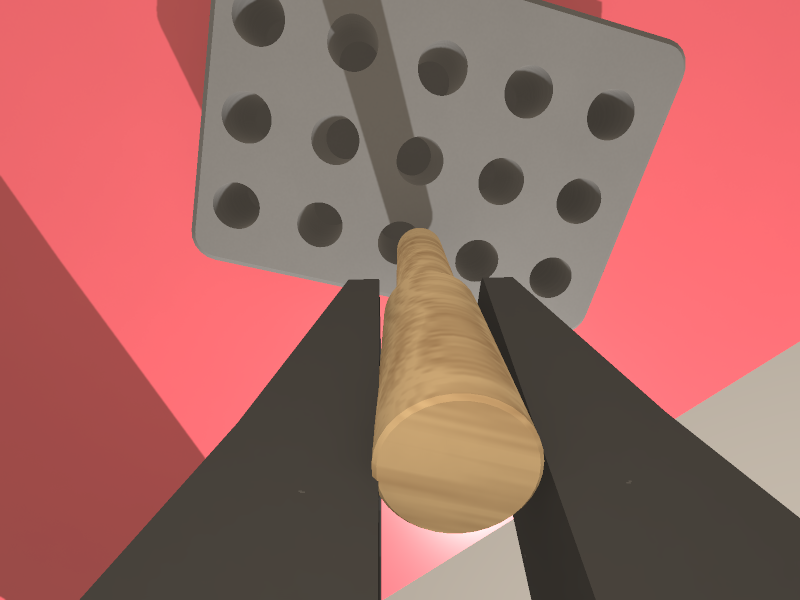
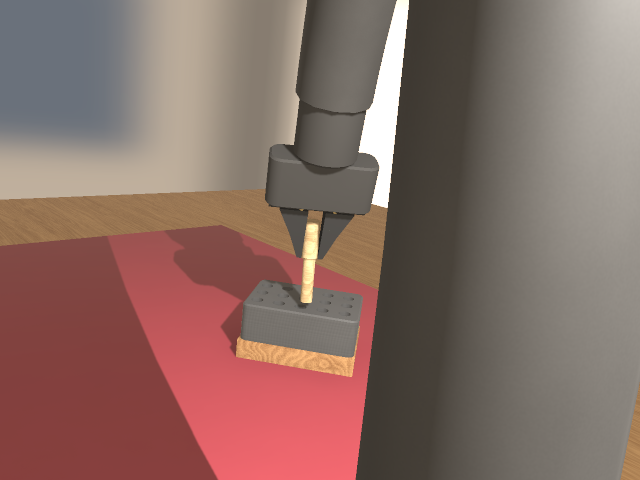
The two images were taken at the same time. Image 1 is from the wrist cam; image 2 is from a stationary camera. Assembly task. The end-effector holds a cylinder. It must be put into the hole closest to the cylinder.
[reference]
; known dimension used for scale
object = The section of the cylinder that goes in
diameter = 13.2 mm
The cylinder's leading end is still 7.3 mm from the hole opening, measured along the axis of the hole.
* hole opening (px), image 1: [399, 243]
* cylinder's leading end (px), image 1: [419, 249]
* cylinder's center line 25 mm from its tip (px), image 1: [423, 274]
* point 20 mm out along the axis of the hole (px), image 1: [402, 260]
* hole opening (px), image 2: [300, 306]
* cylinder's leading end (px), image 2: [306, 300]
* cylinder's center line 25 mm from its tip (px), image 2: [307, 279]
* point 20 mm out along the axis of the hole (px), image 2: [302, 289]
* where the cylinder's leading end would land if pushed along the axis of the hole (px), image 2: [305, 307]
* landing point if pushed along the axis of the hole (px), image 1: [417, 244]
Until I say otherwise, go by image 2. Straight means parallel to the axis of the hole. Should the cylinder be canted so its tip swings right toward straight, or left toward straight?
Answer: Left
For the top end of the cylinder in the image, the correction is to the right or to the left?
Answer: right
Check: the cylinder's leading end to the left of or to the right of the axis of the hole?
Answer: right
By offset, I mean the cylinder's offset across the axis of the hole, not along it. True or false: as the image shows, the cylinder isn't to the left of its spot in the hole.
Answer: True
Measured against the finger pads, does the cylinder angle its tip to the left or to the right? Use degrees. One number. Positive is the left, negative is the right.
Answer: -2
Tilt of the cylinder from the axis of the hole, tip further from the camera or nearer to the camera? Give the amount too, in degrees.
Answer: 0°
